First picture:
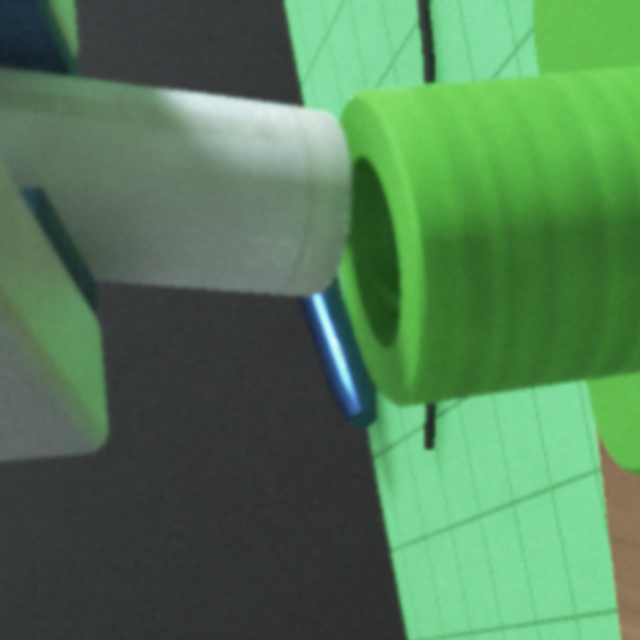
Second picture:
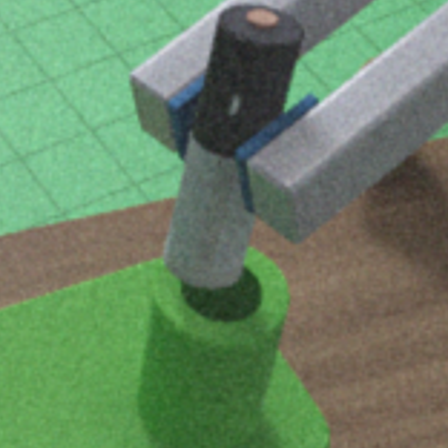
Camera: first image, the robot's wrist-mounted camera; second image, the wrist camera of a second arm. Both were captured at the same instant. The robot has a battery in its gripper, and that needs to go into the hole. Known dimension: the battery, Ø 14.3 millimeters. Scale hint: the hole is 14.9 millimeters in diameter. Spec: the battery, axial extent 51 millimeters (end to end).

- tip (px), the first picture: [321, 205]
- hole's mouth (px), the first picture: [373, 253]
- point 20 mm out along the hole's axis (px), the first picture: [117, 283]
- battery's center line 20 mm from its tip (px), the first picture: [65, 178]
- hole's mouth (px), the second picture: [221, 289]
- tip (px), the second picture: [201, 265]
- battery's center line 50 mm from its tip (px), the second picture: [261, 23]
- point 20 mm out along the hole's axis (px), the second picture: [237, 216]
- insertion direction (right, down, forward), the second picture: [-0.01, 0.66, 0.75]
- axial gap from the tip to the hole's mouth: 3.0 mm
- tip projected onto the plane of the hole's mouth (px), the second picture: [199, 275]
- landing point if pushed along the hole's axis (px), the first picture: [358, 201]
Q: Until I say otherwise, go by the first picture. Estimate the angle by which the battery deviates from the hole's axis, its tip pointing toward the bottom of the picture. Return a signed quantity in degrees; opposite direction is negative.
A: 10.8
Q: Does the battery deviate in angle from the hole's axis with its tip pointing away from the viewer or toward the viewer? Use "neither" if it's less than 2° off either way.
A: away
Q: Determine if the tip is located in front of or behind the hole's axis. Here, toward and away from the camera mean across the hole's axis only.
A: behind
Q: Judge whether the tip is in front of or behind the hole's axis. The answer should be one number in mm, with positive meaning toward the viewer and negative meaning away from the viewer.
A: -2.8
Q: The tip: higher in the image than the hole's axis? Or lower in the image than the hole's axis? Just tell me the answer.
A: higher
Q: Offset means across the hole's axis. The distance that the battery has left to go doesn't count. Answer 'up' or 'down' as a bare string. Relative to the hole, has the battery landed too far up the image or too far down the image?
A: up
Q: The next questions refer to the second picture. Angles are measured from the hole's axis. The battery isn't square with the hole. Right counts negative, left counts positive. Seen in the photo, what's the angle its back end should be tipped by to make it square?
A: 2.3°
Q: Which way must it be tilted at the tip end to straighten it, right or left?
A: right
